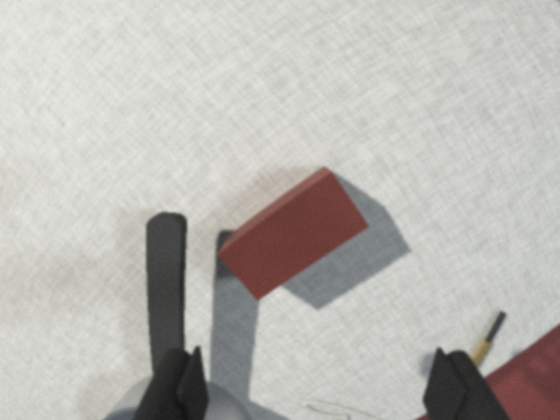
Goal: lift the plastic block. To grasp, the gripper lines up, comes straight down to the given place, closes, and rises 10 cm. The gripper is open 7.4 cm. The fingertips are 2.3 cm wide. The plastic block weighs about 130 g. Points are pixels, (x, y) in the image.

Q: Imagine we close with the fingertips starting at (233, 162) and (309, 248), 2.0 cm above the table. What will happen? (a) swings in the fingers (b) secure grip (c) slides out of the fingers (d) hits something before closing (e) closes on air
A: d
